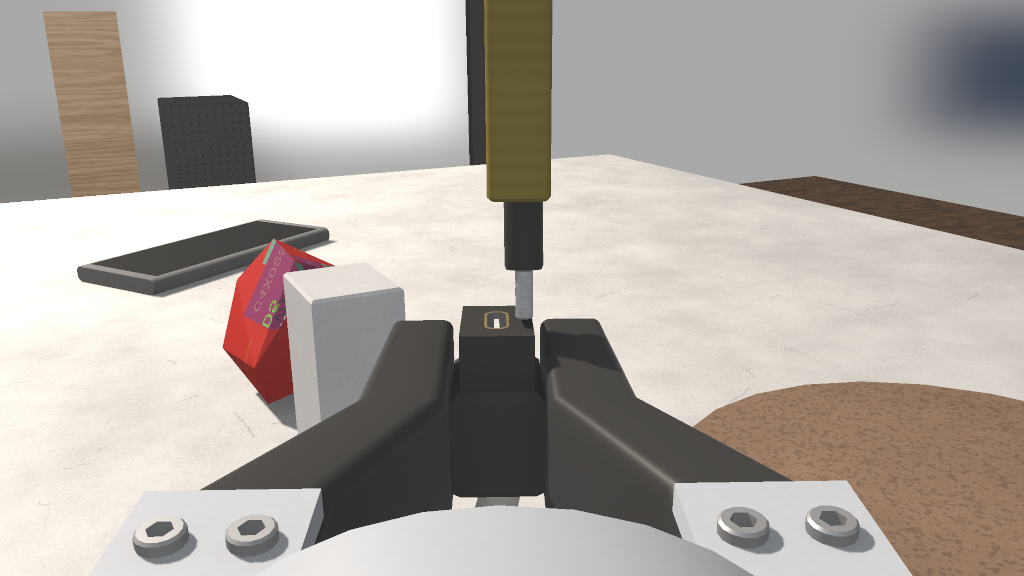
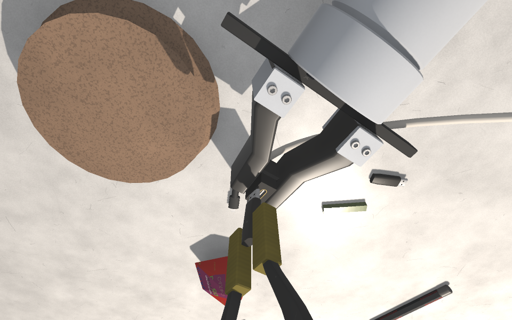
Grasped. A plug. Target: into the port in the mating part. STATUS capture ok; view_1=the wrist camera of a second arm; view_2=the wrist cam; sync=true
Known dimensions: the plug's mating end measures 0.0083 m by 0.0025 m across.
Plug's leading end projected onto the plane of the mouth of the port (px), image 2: x=254, y=191

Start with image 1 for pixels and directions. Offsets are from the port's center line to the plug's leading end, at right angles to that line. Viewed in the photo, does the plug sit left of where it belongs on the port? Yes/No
No

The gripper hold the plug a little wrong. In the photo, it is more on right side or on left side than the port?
Right side
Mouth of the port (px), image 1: x=496, y=320
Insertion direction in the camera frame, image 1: [0.01, 0.97, 0.24]
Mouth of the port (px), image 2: x=260, y=194
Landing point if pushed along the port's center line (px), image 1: x=524, y=319
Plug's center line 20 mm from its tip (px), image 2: x=251, y=223
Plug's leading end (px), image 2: x=254, y=192

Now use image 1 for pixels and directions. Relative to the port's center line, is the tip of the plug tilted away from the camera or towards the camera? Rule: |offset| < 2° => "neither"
Towards
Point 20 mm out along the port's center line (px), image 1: x=495, y=183
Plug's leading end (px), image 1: x=524, y=315
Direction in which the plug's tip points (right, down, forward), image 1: [0.01, 0.99, 0.11]
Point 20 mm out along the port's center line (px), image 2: x=260, y=222

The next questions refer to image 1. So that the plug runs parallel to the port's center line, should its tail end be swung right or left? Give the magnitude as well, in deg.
0.3° right
